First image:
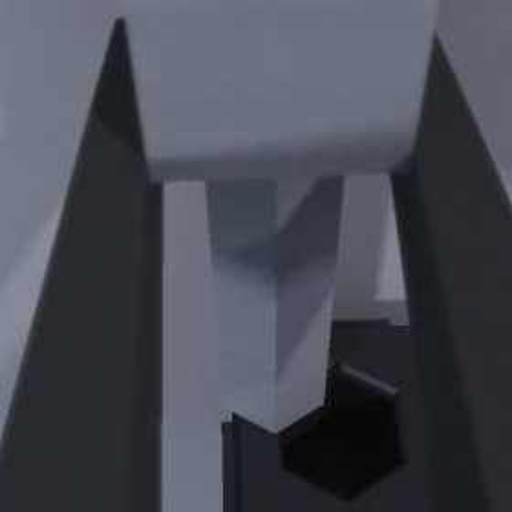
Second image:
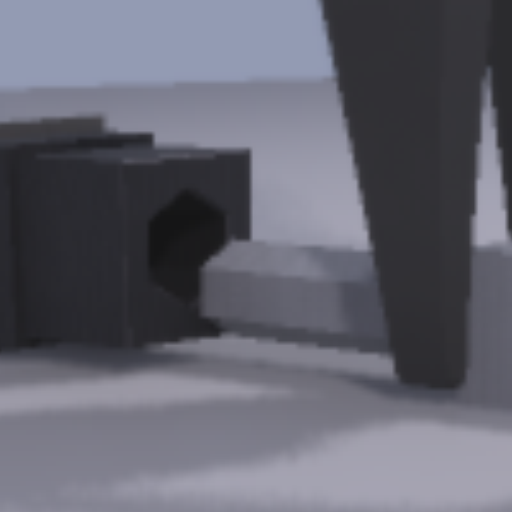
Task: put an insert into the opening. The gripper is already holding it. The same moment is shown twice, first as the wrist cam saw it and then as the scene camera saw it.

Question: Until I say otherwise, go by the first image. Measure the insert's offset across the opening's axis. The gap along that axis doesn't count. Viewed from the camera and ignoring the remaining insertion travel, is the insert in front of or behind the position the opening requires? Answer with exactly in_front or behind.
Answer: behind
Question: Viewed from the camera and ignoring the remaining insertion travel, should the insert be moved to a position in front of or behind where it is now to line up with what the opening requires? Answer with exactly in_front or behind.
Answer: in_front
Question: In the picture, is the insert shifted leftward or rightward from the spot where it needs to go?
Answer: It's shifted leftward.
